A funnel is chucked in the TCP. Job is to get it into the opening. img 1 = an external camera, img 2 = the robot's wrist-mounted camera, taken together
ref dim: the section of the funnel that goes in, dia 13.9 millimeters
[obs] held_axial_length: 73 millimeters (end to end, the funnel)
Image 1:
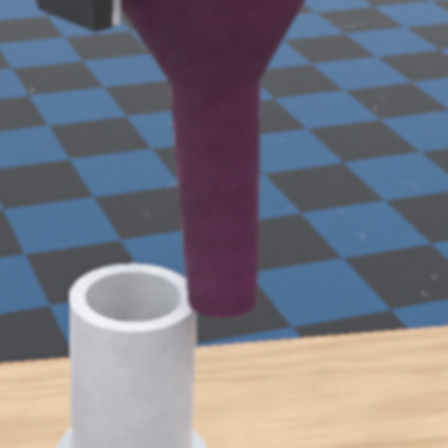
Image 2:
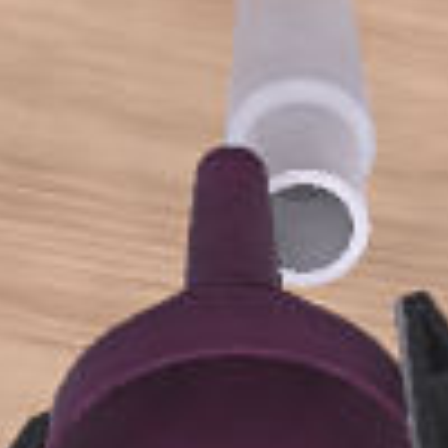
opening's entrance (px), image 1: (133, 296)
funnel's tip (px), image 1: (222, 300)
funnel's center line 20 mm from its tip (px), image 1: (218, 182)
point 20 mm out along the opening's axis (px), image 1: (134, 184)
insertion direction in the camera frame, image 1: [-0.01, 0.95, 0.31]
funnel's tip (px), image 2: (231, 176)
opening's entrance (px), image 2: (303, 229)
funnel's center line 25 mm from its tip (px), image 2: (232, 266)
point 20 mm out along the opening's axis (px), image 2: (306, 292)
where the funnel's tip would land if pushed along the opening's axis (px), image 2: (231, 169)
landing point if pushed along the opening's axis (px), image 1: (222, 316)
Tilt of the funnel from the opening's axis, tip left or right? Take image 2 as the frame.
left
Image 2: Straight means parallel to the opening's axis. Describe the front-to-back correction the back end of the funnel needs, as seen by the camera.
Leaning toward the camera
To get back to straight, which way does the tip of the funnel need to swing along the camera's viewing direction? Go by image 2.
Away from the camera
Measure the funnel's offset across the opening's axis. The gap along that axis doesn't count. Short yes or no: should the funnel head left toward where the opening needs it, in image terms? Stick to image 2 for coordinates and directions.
No
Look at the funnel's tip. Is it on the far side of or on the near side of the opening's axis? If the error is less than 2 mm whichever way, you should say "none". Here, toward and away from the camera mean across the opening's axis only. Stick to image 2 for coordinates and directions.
near side
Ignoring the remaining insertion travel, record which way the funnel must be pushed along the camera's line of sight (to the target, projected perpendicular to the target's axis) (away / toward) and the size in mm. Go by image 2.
Away, 10.3 mm
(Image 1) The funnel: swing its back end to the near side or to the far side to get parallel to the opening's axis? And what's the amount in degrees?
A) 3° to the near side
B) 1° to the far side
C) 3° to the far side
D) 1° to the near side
A
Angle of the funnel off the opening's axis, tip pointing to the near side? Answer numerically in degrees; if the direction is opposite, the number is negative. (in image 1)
+3
